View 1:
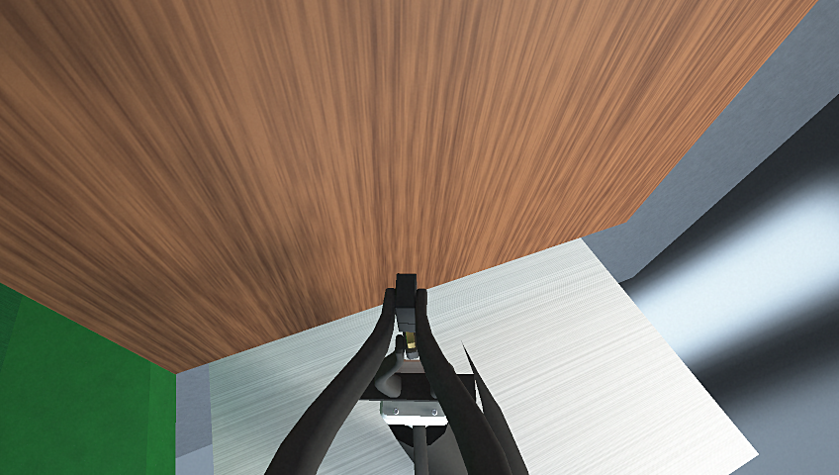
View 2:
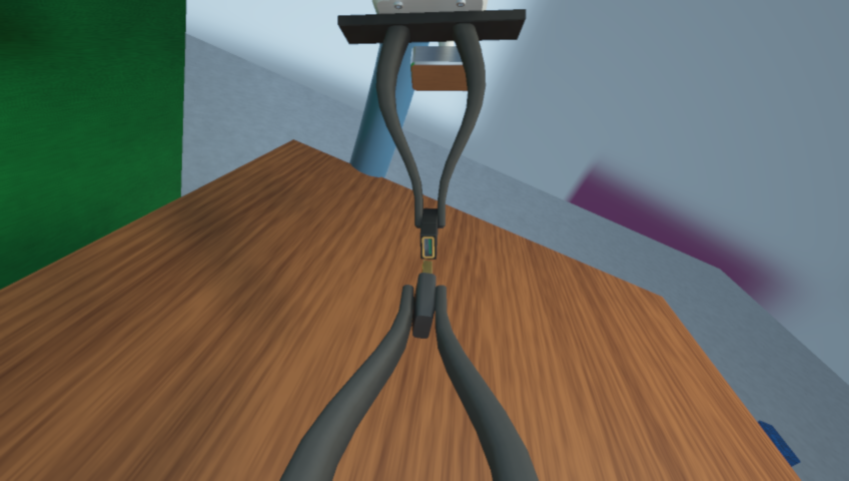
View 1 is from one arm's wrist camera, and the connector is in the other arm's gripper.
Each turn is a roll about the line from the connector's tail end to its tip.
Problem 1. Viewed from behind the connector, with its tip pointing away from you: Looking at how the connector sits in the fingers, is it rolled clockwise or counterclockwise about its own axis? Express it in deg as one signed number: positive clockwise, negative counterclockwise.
10

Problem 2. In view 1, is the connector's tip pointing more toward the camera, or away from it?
toward

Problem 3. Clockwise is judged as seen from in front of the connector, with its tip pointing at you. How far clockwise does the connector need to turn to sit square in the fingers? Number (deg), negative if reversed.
10

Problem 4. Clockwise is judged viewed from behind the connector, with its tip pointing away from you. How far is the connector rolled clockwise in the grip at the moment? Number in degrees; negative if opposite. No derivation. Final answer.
10
